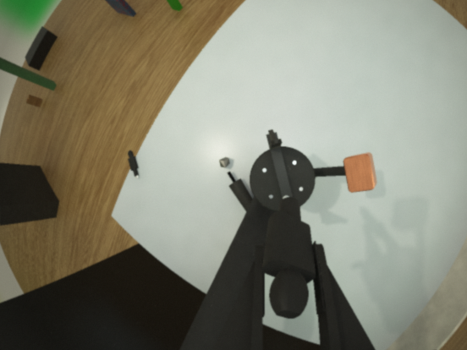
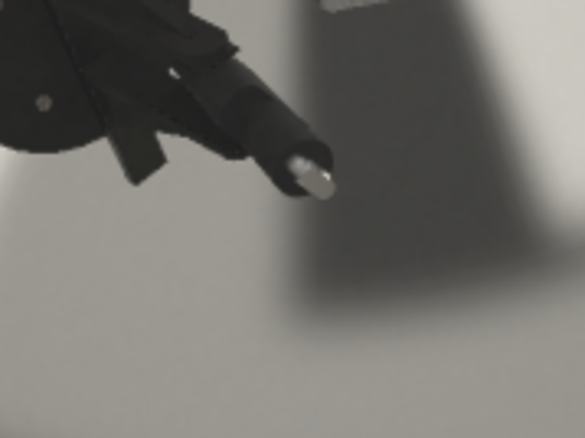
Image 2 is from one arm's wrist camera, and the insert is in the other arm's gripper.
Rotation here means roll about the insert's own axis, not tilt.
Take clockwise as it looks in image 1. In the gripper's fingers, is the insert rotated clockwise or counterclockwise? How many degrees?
28 degrees clockwise
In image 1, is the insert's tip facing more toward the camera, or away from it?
away
